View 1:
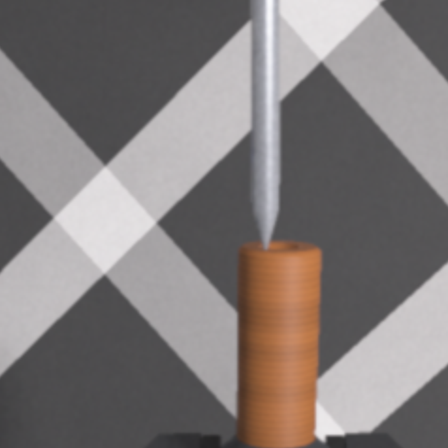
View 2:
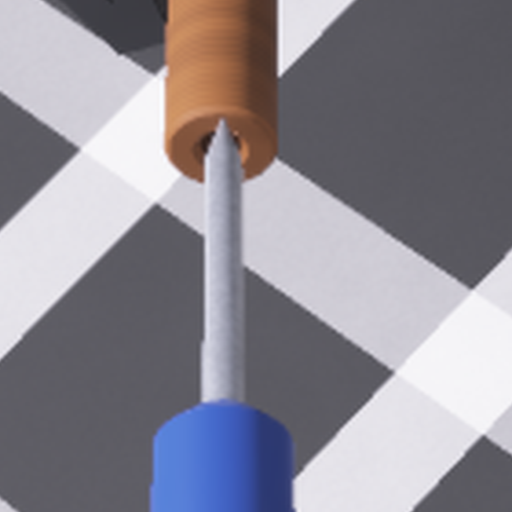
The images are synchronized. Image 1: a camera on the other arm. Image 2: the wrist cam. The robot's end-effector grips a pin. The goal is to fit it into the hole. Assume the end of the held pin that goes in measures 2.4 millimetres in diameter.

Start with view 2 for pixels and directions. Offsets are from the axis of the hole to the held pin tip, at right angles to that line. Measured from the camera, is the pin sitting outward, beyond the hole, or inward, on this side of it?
Inward
